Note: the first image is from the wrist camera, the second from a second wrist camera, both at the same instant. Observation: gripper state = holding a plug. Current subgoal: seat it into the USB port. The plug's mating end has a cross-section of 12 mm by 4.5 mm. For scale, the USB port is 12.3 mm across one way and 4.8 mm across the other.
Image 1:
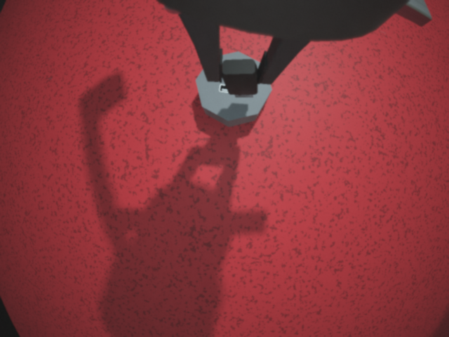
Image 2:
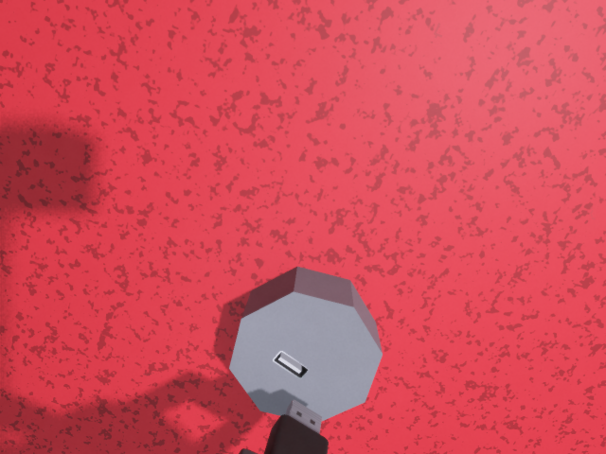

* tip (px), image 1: (244, 94)
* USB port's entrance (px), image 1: (228, 88)
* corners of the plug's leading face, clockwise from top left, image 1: (235, 91), (253, 91), (253, 97), (235, 97)
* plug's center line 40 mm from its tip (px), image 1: (238, 67)
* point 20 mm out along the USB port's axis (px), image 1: (227, 77)
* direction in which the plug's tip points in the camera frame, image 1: [0.15, 0.01, 0.99]
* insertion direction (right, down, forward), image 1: [0.04, 0.00, 1.00]
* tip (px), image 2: (304, 411)
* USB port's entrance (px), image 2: (291, 365)
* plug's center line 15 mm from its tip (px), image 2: (298, 442)
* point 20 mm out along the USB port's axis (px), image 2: (286, 402)
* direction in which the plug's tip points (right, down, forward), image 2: [0.14, -0.24, 0.96]
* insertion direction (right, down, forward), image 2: [0.05, -0.31, 0.95]
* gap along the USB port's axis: 10.1 mm
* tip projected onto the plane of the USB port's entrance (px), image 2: (305, 393)
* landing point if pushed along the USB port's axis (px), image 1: (243, 99)
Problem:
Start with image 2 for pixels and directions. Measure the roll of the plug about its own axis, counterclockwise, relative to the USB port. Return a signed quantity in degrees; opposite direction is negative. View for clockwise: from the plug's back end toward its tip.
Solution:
+7
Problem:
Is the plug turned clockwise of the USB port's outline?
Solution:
No.
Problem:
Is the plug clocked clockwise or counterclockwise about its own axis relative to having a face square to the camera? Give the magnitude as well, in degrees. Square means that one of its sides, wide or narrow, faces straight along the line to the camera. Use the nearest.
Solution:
clockwise, 21°
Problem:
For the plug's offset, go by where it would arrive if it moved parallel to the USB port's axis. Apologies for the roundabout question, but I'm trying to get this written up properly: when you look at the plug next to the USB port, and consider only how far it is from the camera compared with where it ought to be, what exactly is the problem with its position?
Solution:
It's too far from the camera
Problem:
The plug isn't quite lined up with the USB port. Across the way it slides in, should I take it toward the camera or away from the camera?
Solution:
toward
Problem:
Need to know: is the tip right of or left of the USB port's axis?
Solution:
right
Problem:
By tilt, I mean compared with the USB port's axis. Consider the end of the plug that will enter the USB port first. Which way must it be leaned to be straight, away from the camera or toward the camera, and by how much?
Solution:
Toward the camera, 3°
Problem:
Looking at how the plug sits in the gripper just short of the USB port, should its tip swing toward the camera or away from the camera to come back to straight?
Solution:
Its tip should swing 3° toward the camera.
